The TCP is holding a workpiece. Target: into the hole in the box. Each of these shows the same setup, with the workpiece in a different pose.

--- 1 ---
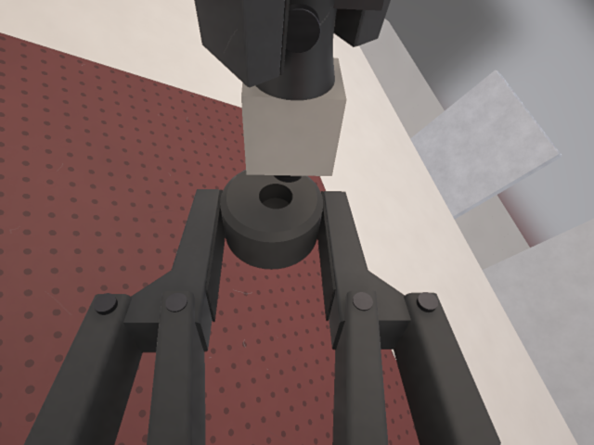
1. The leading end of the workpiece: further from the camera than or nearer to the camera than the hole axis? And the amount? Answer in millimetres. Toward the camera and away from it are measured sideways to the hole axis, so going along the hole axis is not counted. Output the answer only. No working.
further, 2.0 mm

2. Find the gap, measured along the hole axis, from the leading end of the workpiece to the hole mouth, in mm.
8.0 mm

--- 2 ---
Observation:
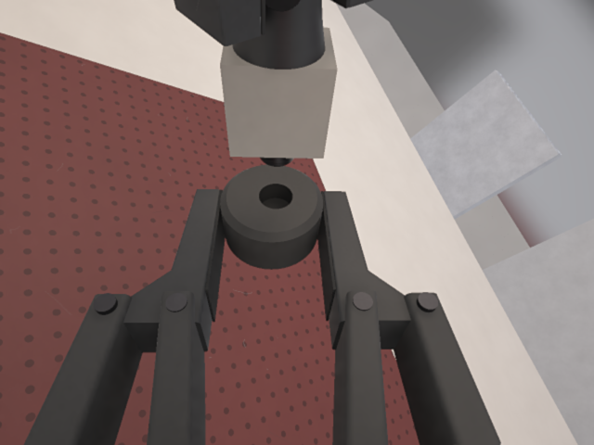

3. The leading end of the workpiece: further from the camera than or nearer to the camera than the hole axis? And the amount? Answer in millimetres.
0.0 mm

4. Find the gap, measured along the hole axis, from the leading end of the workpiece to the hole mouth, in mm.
15.5 mm
